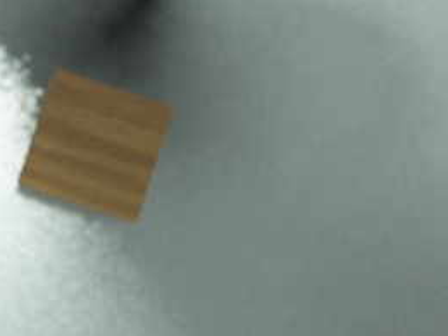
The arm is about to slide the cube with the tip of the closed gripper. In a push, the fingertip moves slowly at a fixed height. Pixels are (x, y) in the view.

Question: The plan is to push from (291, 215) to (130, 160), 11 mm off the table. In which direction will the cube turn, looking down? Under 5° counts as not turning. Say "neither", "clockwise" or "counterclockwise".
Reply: neither
